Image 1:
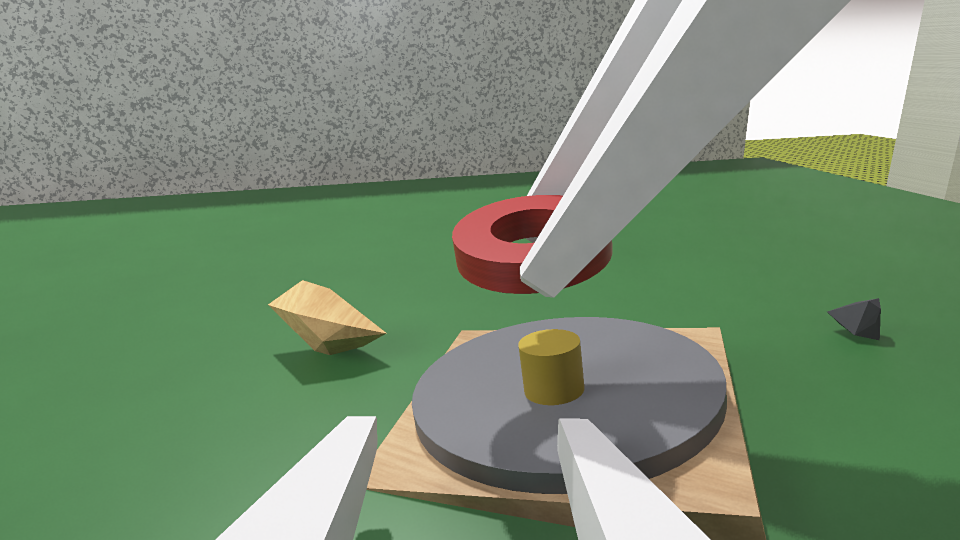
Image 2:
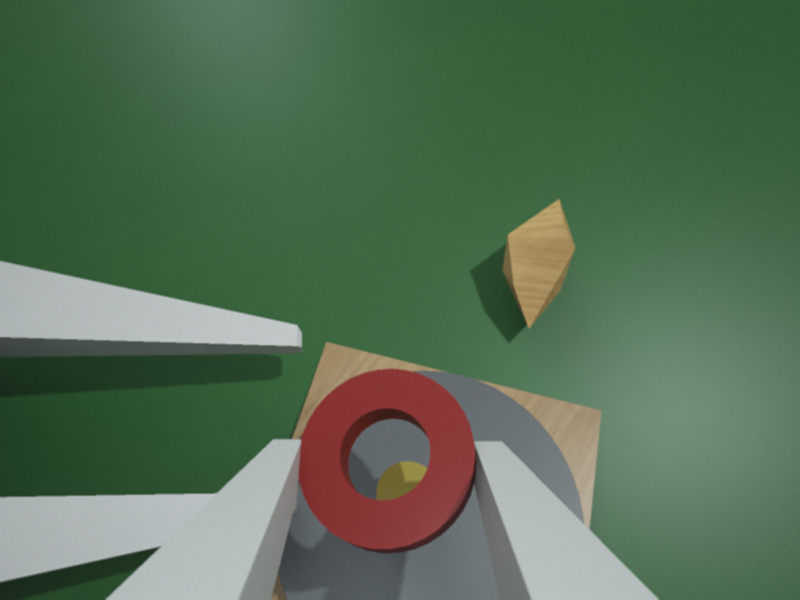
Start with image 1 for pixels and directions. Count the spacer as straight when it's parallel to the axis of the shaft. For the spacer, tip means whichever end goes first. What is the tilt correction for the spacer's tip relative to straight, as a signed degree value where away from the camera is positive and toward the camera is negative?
-10°
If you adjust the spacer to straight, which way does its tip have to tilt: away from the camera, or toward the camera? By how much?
Toward the camera, 10 degrees
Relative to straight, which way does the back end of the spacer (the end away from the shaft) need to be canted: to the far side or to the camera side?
Far side
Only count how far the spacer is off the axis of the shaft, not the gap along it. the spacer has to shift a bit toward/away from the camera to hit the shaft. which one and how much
away, 6 mm
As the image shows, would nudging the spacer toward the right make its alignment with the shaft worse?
No
